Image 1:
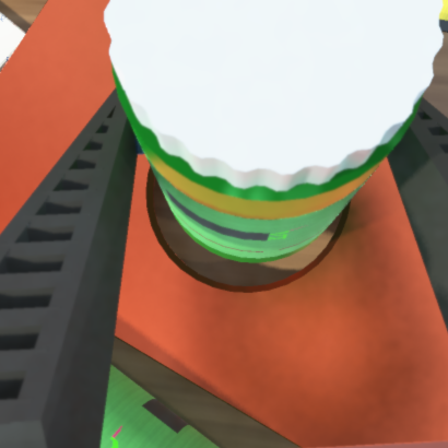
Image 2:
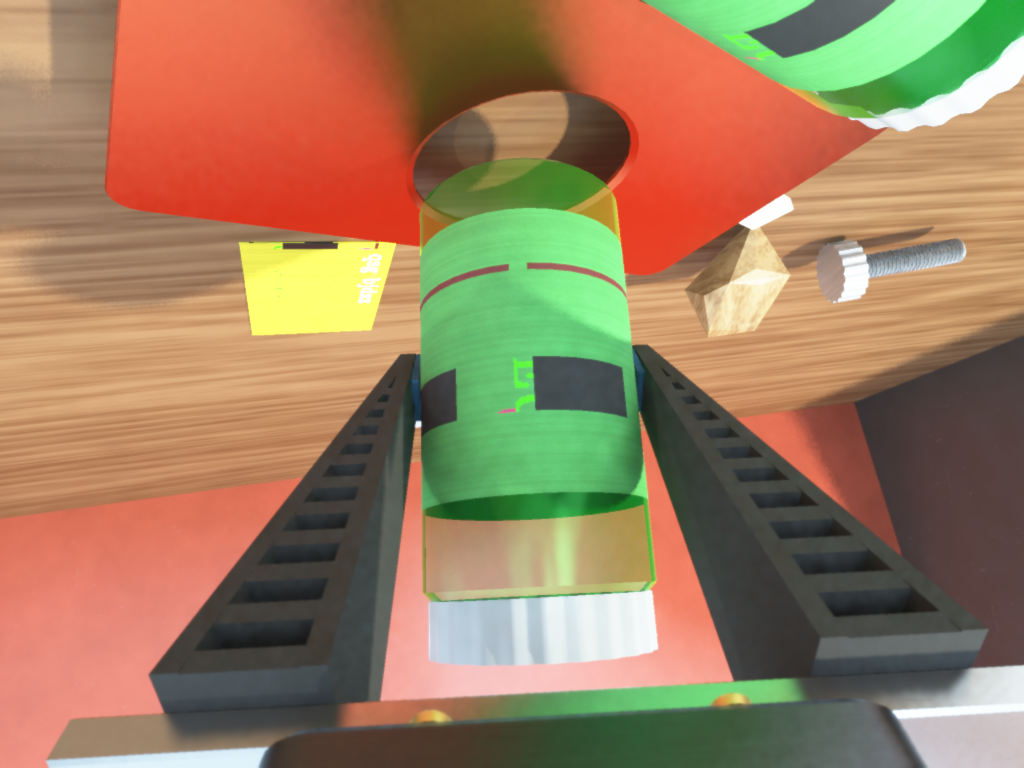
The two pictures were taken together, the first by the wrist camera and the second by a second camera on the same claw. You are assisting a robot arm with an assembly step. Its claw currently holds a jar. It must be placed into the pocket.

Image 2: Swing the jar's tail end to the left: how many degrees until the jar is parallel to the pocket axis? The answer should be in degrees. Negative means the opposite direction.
-7
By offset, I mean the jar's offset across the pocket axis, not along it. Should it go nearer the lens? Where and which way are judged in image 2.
Yes
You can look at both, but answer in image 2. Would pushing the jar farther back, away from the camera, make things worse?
Yes
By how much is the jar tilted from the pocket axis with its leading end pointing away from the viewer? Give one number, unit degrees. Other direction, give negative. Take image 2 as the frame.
3
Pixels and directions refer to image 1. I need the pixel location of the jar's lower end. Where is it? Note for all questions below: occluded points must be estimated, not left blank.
(254, 172)
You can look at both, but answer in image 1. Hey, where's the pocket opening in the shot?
(247, 186)
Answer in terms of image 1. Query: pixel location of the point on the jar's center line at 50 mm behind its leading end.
(260, 124)
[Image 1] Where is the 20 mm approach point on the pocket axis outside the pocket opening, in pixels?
(239, 171)
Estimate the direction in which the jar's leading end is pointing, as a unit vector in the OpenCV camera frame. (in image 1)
[-0.02, 0.29, 0.96]
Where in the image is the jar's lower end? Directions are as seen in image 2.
(518, 213)
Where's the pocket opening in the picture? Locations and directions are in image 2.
(523, 172)
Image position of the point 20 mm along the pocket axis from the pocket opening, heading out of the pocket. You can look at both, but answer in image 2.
(536, 237)
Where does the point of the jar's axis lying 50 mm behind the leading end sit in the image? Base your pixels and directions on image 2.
(527, 388)
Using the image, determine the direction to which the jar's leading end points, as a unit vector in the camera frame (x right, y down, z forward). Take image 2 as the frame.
[-0.05, -0.96, 0.29]
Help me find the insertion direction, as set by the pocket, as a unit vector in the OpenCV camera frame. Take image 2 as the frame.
[-0.17, -0.95, 0.26]
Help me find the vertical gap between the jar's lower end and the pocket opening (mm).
12 mm
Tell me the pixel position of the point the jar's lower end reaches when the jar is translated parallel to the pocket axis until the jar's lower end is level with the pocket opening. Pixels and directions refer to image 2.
(511, 177)
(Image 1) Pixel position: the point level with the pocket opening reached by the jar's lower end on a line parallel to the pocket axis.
(257, 181)
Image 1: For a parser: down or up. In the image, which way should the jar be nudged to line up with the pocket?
down
